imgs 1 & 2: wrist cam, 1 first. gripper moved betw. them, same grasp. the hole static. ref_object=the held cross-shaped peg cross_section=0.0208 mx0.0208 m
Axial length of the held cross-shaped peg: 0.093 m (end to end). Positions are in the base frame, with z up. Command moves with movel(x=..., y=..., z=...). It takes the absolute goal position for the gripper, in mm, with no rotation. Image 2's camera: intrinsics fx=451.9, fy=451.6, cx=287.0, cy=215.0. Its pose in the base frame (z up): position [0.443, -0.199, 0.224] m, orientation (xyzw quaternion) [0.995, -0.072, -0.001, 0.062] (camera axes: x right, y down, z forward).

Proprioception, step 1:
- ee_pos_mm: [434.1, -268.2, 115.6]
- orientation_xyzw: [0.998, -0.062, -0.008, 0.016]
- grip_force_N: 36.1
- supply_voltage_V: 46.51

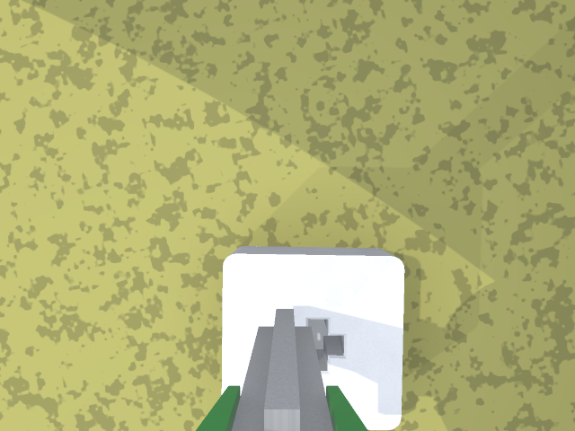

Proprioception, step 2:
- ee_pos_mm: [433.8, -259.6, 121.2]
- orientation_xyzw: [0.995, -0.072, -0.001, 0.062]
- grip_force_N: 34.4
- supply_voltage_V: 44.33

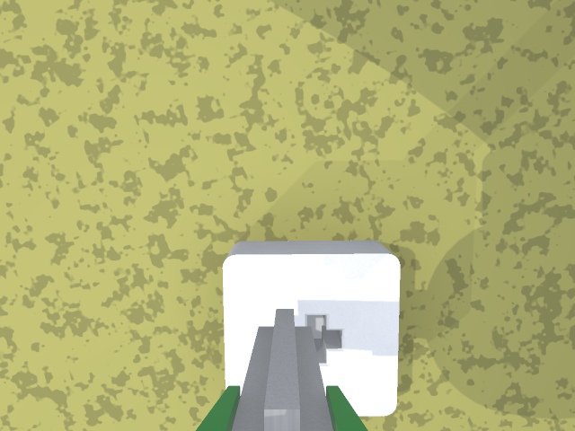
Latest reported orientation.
[0.995, -0.072, -0.001, 0.062]

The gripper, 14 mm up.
movel(x=433.8, y=-259.6, z=135.2)
